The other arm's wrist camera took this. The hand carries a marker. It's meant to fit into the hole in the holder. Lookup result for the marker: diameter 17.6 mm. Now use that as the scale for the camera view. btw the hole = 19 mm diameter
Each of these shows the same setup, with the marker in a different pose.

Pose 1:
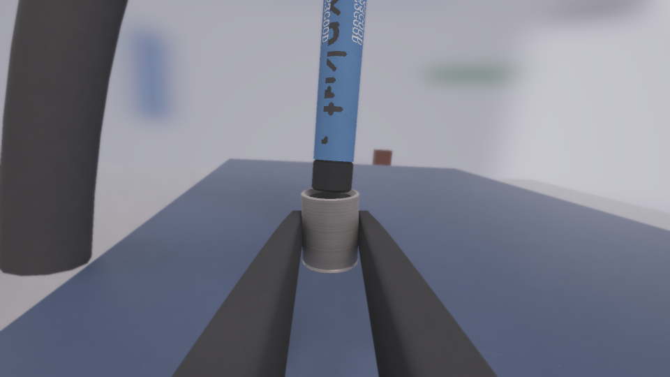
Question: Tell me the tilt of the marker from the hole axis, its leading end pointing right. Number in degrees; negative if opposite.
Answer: -4
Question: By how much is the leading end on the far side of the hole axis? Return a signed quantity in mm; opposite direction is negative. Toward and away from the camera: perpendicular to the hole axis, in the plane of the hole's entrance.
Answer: +0.1
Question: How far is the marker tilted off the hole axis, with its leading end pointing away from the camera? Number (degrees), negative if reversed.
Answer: -6
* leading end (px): (331, 190)

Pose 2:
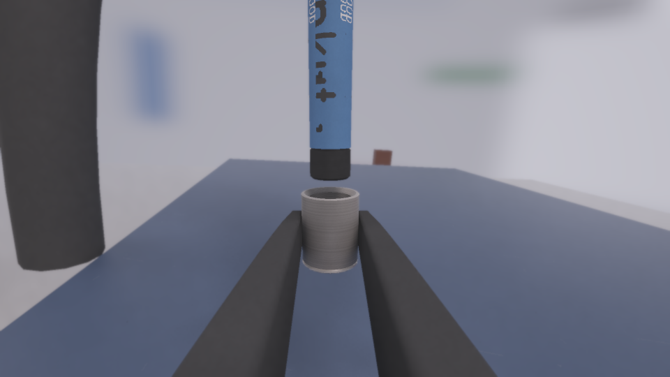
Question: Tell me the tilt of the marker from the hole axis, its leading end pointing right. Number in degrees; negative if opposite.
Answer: 0
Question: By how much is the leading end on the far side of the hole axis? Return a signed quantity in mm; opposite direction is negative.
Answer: 0.0
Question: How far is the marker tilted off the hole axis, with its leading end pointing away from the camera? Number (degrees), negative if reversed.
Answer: 0
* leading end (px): (330, 177)

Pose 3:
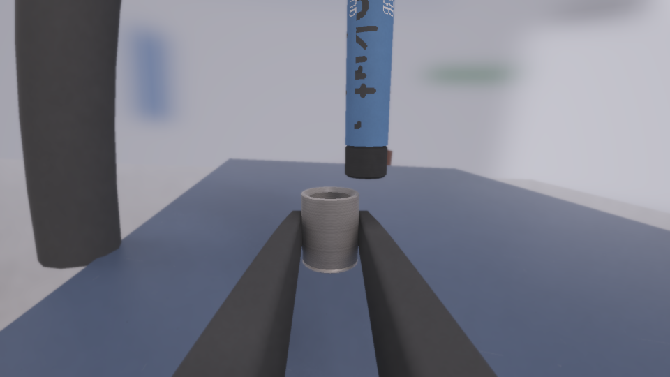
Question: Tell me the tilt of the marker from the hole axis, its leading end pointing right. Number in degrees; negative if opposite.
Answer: 0
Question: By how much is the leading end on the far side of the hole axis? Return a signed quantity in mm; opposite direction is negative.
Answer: -2.0
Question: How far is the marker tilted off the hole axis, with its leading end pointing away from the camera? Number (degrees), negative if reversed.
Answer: 0
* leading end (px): (365, 175)

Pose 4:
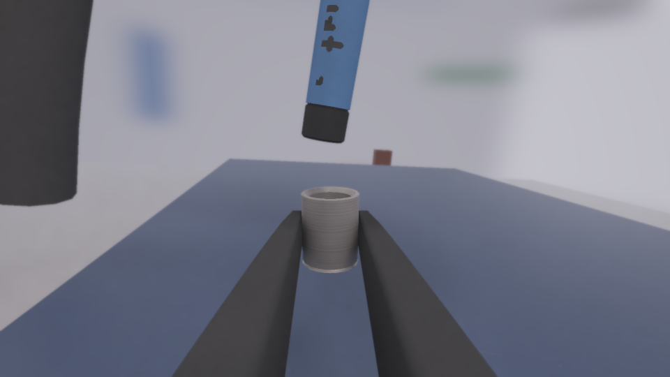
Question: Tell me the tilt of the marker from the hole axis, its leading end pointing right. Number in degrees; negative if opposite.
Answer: -10
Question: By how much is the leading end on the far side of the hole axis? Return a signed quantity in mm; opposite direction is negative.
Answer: -6.2
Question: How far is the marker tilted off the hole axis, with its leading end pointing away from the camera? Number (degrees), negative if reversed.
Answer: +2
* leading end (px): (322, 139)
